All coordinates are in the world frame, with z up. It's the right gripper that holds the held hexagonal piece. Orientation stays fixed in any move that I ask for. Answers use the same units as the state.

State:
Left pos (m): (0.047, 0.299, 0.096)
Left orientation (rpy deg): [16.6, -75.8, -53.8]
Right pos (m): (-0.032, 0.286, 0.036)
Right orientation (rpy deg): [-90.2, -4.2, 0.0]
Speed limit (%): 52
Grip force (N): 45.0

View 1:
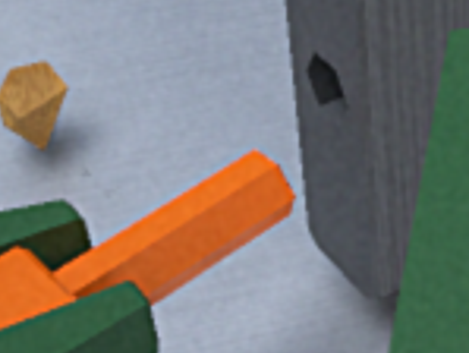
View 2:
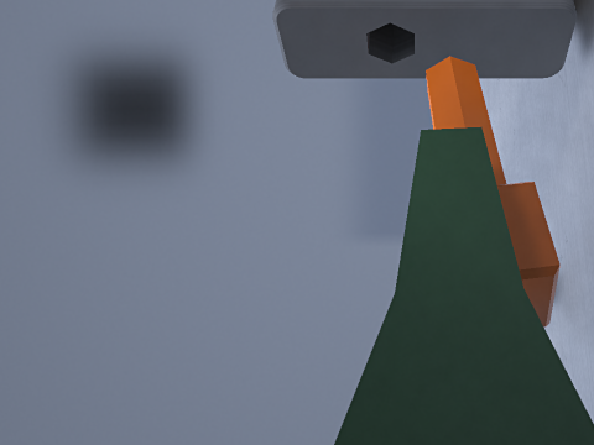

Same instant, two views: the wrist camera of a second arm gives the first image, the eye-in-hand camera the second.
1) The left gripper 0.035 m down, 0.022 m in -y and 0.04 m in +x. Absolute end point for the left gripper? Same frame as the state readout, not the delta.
(0.087, 0.277, 0.061)
